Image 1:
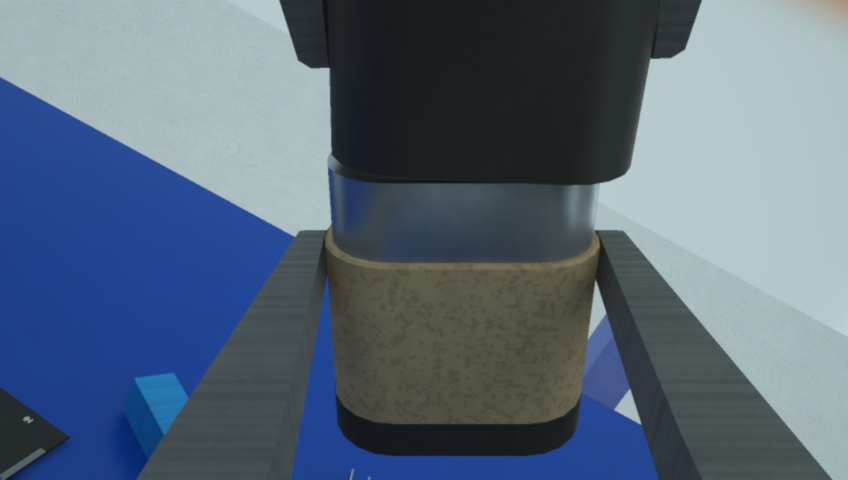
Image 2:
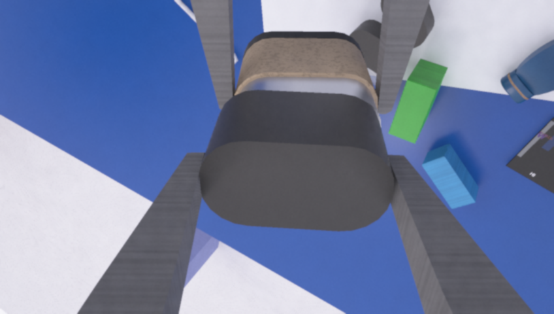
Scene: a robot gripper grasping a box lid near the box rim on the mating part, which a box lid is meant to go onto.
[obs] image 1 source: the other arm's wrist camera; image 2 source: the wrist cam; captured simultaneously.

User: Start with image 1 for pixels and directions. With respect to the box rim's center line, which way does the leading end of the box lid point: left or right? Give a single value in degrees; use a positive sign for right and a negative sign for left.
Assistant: -2

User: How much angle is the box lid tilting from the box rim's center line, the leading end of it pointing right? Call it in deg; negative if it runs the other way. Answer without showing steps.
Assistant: -2

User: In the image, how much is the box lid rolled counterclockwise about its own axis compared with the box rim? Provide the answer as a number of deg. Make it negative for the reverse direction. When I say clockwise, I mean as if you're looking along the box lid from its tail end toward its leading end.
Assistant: -1

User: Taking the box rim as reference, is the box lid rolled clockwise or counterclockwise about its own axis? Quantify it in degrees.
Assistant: clockwise, 1°
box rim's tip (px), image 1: (463, 157)
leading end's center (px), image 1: (479, 152)
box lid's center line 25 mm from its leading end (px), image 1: (489, 18)
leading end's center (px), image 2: (297, 131)
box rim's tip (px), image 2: (306, 131)
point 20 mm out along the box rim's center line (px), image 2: (307, 163)
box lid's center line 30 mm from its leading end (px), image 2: (295, 183)
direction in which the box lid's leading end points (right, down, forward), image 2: [0.07, -0.56, 0.83]
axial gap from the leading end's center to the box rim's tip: 0.1 cm
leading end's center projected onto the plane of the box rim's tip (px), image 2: (297, 130)
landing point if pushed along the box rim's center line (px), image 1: (478, 158)

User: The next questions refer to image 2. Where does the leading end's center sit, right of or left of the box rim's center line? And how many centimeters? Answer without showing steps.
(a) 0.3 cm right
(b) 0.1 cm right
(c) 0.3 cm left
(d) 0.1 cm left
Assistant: c

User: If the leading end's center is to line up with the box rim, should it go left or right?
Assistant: right
